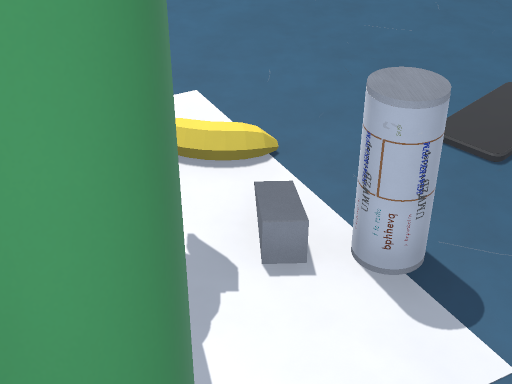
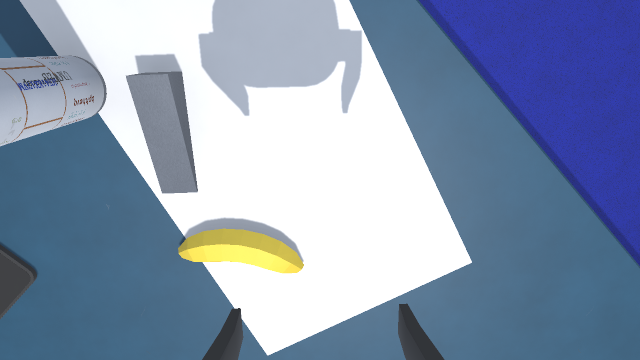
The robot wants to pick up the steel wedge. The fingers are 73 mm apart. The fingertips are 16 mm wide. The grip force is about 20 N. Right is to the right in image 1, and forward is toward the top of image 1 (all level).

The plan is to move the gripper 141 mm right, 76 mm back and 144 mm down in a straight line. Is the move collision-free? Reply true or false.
false
